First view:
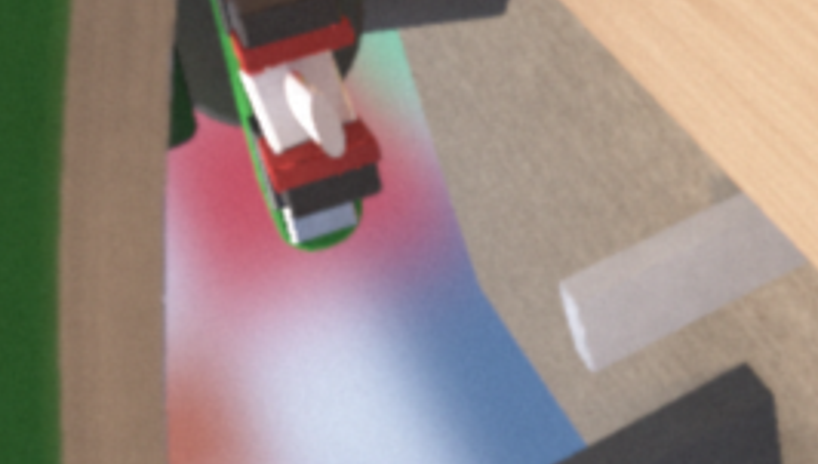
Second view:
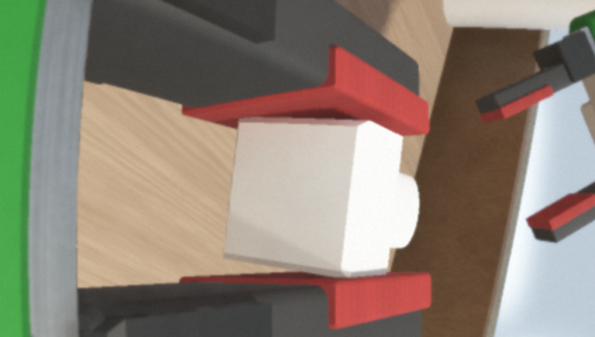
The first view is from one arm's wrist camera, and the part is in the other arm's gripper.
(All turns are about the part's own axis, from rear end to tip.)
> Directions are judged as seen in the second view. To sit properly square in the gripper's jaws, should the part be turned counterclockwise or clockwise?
Counterclockwise
